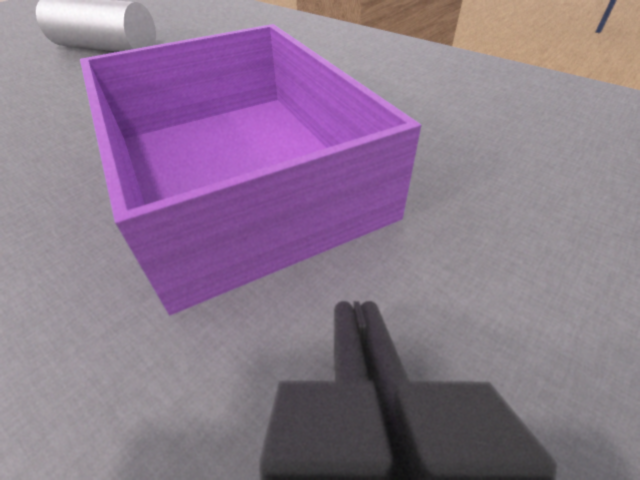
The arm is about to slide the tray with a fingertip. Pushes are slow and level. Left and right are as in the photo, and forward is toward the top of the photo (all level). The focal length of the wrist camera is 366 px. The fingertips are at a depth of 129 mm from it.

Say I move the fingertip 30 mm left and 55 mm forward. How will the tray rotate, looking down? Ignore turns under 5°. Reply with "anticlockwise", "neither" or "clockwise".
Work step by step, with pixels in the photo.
The push goes from [356, 333] to [283, 225].
In the photo, it goes mostly up.
The center of mass is at [236, 147]. Projected to the push's height, it's at [238, 160].
The push's line passes through the center of mass.
Pushing up, through the center of mass, slides it with almost no turn.
Answer: neither
